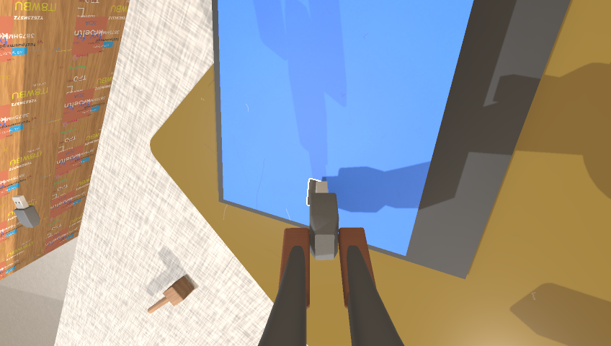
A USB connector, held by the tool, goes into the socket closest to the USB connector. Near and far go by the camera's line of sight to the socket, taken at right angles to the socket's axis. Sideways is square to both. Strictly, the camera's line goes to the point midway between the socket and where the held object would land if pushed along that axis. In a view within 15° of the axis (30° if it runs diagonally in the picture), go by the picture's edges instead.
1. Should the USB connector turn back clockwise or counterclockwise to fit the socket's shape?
clockwise
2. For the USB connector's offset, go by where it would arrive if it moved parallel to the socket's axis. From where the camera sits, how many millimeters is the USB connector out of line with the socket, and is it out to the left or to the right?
2.5 mm, to the right
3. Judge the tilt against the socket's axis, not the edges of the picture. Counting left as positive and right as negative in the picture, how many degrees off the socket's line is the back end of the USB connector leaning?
-22°
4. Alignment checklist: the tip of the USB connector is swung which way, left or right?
left
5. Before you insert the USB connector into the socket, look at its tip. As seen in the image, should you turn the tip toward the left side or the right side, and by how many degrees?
The right side, 22 degrees
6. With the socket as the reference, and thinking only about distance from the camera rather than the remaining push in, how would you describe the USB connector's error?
Closer to the camera than the target
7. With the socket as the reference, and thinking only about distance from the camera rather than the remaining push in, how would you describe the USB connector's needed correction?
Further from the camera
